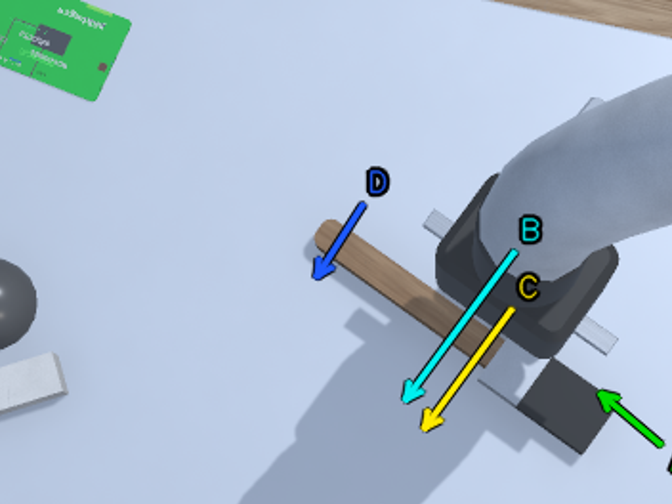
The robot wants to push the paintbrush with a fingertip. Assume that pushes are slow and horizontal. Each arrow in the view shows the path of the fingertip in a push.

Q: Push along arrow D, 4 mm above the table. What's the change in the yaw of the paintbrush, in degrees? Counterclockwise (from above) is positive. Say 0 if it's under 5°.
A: 17
